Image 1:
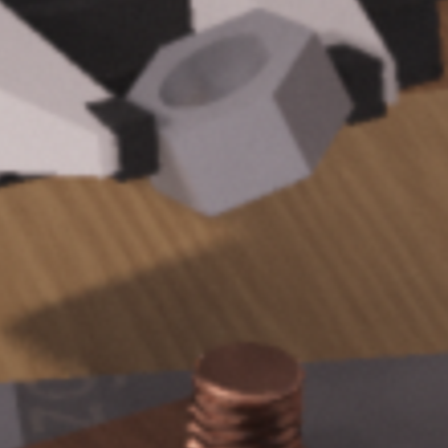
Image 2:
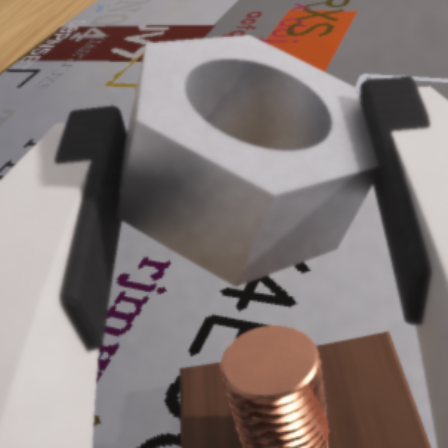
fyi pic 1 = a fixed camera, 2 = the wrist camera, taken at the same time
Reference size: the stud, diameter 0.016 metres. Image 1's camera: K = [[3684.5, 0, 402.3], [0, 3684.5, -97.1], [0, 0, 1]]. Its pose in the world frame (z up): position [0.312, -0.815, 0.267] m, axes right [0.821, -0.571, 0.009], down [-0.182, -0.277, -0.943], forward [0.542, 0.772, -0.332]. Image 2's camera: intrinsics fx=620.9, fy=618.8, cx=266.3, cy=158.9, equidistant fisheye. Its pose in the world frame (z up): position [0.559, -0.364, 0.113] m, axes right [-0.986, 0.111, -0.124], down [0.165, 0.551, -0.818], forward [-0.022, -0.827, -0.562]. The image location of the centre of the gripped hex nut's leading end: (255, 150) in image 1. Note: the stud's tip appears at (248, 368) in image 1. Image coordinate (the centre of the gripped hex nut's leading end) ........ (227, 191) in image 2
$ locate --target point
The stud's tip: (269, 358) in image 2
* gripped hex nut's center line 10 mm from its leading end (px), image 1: (225, 92)
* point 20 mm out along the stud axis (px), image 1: (253, 241)
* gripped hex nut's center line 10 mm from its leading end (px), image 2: (250, 126)
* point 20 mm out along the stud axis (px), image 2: (249, 262)
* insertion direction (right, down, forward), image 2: [0.13, 0.85, 0.50]
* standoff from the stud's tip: 32.9 mm
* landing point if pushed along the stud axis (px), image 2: (264, 369)
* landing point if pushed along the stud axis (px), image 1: (246, 360)
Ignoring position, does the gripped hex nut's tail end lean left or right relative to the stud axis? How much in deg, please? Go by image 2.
23.1° right
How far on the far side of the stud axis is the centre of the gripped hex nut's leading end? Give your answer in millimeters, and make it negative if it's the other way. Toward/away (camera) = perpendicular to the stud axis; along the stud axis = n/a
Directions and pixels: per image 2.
-1.9
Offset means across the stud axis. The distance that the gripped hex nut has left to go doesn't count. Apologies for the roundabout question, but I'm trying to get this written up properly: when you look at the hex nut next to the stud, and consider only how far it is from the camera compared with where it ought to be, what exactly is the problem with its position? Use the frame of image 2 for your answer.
It's too close to the camera
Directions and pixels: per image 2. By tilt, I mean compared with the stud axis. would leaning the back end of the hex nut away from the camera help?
yes
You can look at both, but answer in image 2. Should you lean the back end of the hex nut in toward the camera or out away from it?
away
